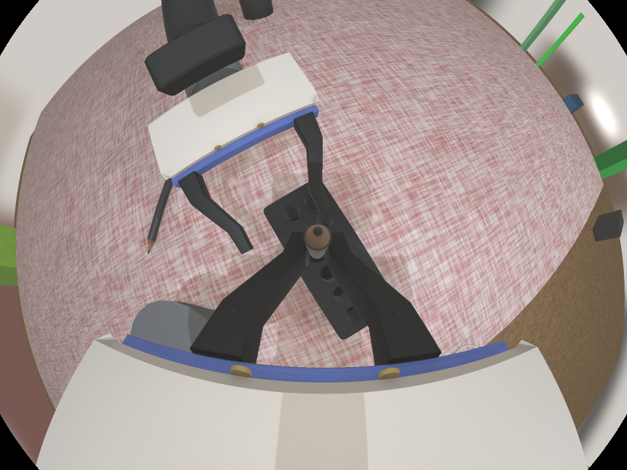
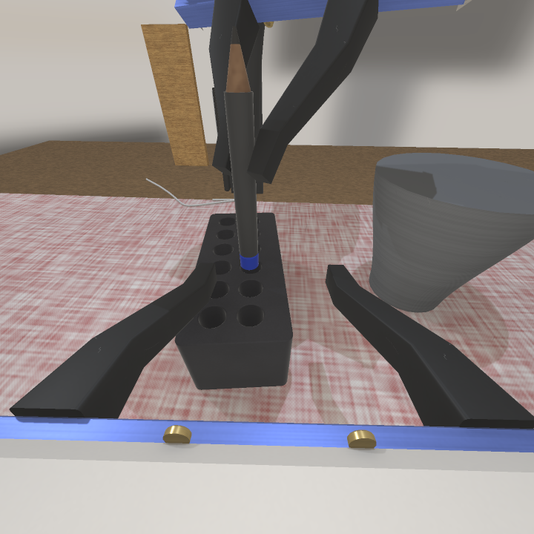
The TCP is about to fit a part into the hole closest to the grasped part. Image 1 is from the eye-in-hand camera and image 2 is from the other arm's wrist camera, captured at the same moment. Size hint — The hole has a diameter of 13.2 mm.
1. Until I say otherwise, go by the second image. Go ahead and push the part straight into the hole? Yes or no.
Yes. It's lined up and straight, so guide it straight in.
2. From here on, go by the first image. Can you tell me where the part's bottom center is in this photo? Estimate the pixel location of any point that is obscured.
[317, 251]
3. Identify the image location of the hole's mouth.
[316, 253]
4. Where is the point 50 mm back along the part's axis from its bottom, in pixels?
[317, 245]
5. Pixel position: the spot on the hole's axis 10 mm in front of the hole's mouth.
[316, 252]
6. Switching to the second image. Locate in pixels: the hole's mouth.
[250, 265]
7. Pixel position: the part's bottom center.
[249, 265]
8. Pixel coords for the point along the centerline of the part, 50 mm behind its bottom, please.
[244, 181]
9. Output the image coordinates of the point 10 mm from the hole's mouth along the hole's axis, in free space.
[250, 252]
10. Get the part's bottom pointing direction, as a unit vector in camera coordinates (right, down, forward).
[0.00, 0.76, 0.65]
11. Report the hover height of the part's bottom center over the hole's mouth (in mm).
1.1 mm
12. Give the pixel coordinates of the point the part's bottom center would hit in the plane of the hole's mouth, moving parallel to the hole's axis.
[249, 266]
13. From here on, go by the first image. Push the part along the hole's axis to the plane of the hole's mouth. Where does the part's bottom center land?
[317, 251]
